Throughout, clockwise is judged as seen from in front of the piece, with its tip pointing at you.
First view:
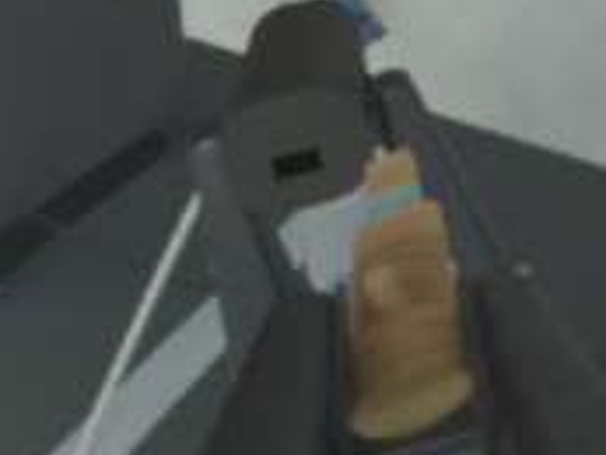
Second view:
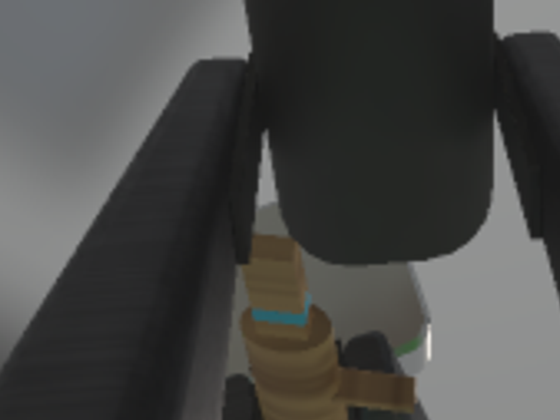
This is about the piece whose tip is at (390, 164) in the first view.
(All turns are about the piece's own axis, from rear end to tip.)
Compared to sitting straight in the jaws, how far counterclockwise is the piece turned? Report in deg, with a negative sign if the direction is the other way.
-21

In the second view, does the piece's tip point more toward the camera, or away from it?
toward
